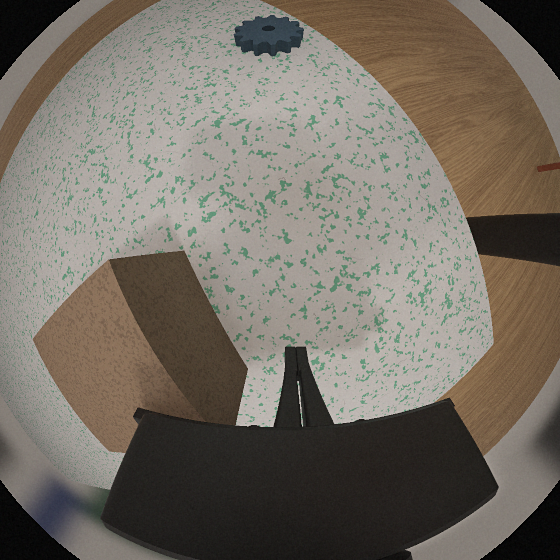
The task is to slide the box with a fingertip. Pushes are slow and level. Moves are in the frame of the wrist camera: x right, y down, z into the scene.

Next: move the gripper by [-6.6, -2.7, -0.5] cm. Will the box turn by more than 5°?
Yes.

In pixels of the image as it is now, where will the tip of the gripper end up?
[176, 303]

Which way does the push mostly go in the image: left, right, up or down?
left

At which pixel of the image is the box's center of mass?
[133, 361]

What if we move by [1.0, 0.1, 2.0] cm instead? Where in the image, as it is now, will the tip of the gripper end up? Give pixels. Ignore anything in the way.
[308, 343]

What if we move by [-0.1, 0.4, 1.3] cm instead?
[292, 351]

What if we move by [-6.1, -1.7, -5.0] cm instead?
[137, 343]

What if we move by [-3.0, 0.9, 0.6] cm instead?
[243, 362]

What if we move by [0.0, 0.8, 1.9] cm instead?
[292, 354]

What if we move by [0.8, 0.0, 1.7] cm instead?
[306, 343]
